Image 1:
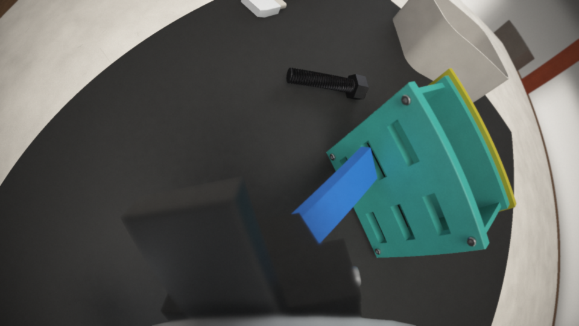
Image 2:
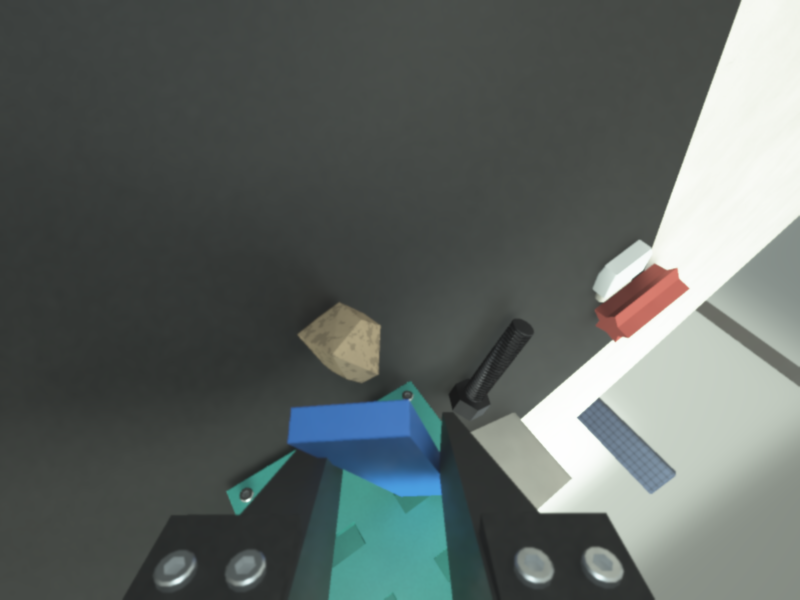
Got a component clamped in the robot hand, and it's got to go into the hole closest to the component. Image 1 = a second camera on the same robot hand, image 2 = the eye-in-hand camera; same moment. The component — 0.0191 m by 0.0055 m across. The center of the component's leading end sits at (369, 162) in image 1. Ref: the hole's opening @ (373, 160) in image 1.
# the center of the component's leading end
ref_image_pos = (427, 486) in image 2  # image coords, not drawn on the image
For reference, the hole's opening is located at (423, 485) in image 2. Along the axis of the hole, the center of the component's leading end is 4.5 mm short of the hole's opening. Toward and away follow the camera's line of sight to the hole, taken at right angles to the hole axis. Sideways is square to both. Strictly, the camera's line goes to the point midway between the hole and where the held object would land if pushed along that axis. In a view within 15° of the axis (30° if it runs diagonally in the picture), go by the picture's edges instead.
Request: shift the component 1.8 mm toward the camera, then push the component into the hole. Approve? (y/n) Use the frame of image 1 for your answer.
No. That move goes the wrong way. Swing the component's tail end 16° up in the image, pivoting on its leading end. Turn it 34° counterclockwise, as seen from its tail end. Move the component 1.8 mm away from the camera. Then push it straight in.
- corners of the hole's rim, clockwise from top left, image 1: (360, 145), (368, 140), (387, 176), (378, 180)
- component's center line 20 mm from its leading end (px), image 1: (348, 186)
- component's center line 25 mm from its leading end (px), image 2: (417, 478)
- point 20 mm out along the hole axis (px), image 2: (429, 468)
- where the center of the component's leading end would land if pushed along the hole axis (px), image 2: (426, 490)
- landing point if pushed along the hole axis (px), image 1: (375, 159)
